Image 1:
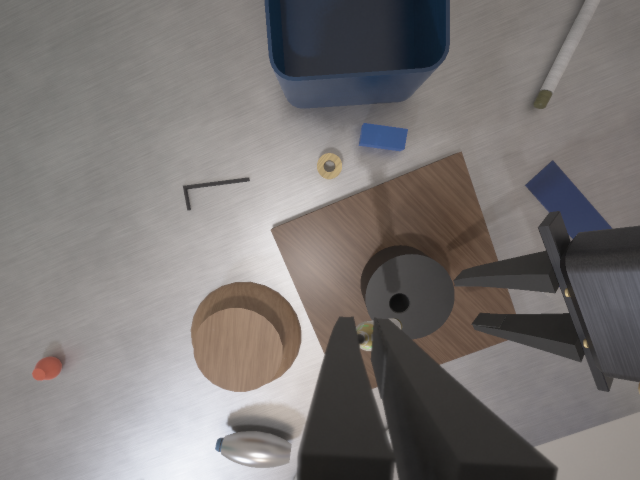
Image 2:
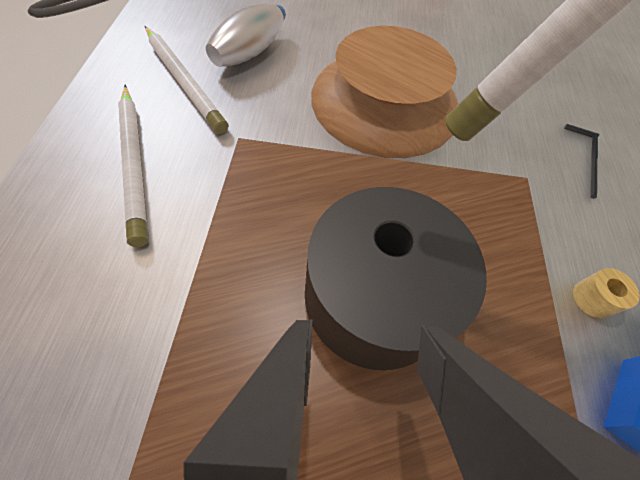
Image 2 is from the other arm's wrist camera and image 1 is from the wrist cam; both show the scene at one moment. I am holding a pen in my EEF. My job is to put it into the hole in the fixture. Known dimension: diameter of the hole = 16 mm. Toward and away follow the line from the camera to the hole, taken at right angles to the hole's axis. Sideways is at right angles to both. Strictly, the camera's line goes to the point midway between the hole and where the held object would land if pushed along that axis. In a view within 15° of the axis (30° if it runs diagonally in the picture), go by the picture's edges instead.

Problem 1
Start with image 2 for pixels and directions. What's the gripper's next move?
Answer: Swing the pen's back end 21° to the left and 17° nearer to the camera, pivoting on its leading end. Shift the pen 13.9 mm nearer to the camera. Then slide it straight in.

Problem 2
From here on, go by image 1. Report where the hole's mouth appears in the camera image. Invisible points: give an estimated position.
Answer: (399, 303)

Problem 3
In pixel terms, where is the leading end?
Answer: (394, 326)

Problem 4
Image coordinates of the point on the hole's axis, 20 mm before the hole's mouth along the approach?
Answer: (405, 312)

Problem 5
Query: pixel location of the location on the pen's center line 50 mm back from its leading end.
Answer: (385, 329)

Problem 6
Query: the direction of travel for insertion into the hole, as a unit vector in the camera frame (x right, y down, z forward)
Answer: [0.02, -0.16, 0.99]

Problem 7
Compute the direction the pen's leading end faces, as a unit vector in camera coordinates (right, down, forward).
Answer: [0.30, 0.21, 0.93]

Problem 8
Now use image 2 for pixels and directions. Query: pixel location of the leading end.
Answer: (455, 130)

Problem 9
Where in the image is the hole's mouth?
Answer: (394, 238)

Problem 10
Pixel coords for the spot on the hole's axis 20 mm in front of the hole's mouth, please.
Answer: (408, 211)

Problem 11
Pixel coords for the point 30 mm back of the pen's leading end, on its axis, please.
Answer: (549, 45)

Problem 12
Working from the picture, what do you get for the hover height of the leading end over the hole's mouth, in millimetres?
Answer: 48.3 mm

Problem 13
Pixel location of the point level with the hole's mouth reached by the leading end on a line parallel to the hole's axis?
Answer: (410, 215)

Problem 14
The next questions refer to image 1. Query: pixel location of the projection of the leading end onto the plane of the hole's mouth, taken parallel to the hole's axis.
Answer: (382, 301)

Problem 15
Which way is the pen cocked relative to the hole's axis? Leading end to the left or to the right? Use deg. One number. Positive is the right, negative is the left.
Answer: 4
